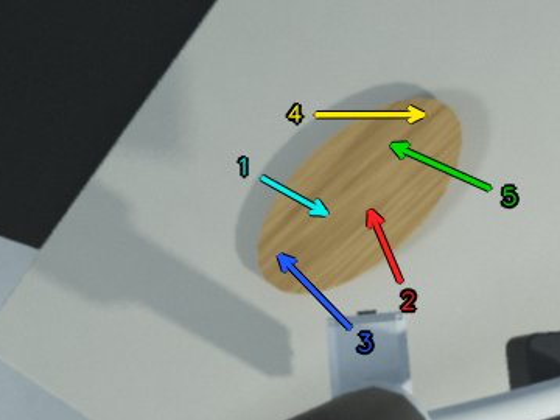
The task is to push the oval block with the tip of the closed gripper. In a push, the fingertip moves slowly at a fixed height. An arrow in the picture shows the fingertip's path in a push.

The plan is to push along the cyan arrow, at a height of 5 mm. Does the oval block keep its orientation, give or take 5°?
No.
